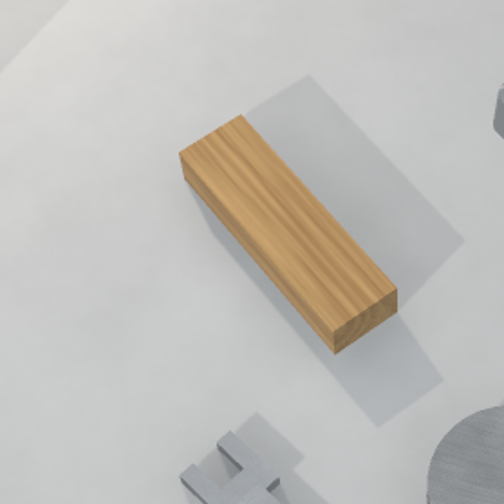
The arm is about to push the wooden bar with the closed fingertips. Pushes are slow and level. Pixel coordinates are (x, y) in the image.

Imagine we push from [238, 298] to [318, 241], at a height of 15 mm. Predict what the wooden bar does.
It slides, and turns counterclockwise by about 30° (seen from above).

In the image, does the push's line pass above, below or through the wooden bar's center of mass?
Below it

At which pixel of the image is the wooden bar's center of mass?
[286, 231]
